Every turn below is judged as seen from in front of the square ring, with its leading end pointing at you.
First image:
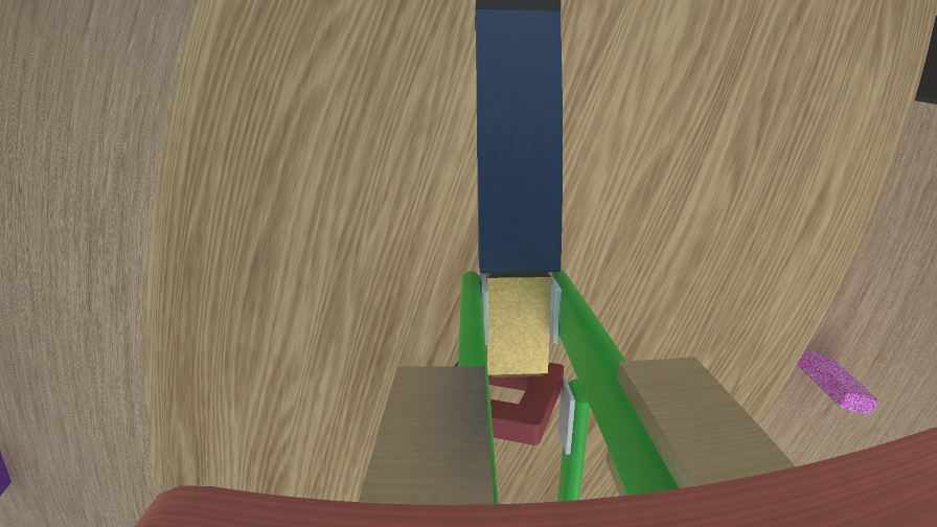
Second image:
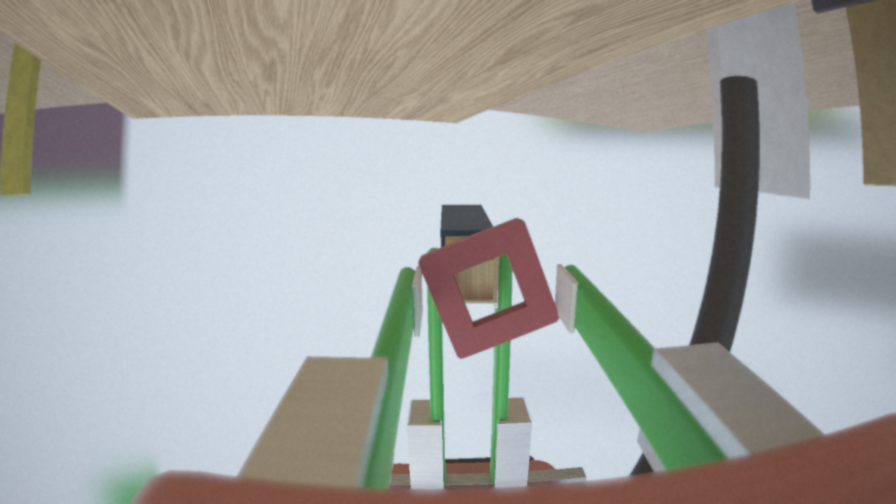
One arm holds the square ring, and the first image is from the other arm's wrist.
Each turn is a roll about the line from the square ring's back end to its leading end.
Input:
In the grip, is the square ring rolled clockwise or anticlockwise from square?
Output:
Clockwise

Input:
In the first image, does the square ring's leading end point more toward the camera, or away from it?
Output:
Toward

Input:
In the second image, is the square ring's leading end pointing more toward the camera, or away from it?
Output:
Away
